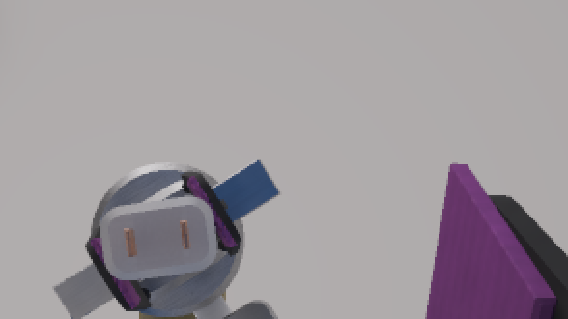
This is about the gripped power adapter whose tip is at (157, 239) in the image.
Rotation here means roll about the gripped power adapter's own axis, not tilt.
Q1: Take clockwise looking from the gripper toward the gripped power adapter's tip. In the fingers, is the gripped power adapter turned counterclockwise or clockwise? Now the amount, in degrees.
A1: Counterclockwise, 23.9 deg
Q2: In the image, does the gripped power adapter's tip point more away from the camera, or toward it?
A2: Toward
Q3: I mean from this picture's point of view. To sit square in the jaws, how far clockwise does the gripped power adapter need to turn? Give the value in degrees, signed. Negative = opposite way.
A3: -23.9
